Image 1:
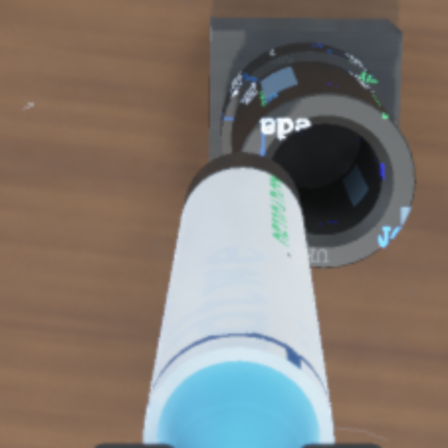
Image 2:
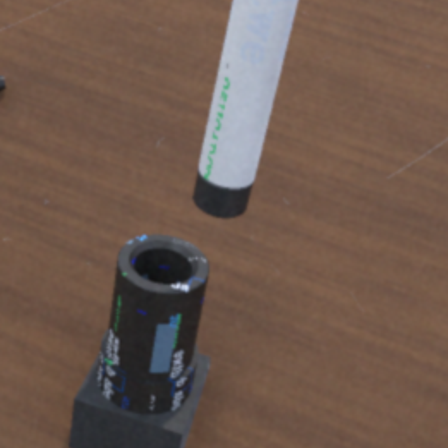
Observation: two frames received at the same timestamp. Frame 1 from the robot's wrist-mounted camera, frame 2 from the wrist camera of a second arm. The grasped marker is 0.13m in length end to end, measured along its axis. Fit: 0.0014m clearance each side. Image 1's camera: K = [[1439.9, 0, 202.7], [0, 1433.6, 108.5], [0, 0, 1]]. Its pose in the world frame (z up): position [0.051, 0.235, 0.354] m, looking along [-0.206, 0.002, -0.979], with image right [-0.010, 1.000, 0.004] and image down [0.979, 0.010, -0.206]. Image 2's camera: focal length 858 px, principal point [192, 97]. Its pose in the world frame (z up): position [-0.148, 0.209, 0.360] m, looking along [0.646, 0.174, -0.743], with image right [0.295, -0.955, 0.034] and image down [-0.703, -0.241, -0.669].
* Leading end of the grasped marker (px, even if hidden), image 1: [242, 206]
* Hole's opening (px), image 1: [325, 182]
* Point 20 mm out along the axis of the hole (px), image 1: [335, 208]
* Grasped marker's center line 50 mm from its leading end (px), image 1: [240, 300]
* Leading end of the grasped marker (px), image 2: [219, 203]
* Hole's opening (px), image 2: [163, 261]
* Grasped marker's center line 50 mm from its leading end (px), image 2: [249, 73]
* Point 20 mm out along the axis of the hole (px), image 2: [171, 216]
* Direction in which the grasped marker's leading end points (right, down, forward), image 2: [-0.17, 0.88, 0.45]
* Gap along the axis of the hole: 0.033 m
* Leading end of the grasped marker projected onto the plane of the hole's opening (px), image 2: [205, 279]
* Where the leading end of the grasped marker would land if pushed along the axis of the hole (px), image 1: [237, 164]
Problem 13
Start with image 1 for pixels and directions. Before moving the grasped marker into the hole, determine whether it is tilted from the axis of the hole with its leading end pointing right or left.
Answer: Right
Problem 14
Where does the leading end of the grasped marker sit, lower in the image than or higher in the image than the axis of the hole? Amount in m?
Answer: Higher, 0.003 m
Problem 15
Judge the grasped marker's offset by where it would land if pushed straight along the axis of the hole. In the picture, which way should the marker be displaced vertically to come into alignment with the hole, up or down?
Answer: Down
